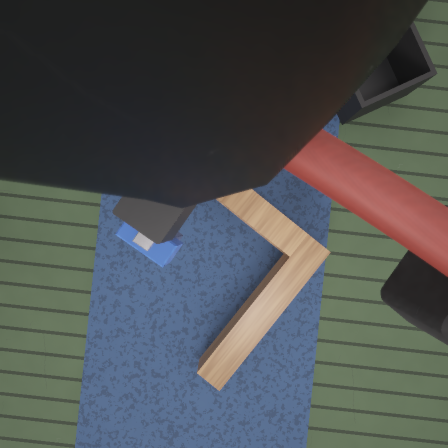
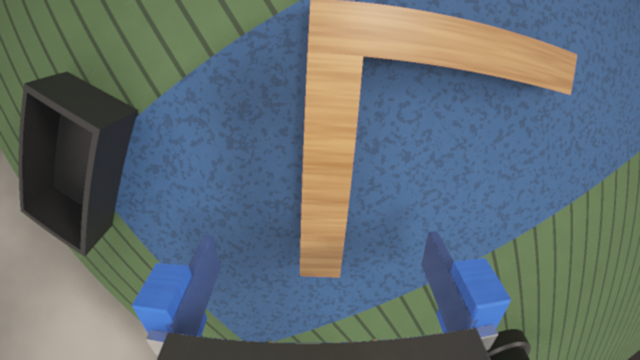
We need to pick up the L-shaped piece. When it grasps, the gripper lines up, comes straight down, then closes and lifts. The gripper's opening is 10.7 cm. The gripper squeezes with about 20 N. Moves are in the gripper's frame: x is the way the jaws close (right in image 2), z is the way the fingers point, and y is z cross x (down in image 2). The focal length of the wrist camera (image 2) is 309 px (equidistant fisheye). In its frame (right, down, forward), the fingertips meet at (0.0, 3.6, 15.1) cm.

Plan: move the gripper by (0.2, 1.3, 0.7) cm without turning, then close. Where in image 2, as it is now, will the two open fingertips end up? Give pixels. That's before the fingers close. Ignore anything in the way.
(228, 261) and (419, 258)

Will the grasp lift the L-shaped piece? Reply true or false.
false

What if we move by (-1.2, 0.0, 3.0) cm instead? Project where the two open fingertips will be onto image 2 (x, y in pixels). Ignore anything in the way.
(212, 219) and (390, 218)

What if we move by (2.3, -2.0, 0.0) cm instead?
(256, 218) and (472, 213)

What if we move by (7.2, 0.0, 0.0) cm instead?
(358, 251) and (532, 237)

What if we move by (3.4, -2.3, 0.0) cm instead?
(278, 214) and (490, 207)

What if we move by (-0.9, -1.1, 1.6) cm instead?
(205, 216) and (402, 214)

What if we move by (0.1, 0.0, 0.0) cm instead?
(219, 251) and (425, 247)

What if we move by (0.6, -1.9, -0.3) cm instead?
(219, 223) and (443, 219)

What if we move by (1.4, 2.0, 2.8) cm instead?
(257, 249) and (427, 244)
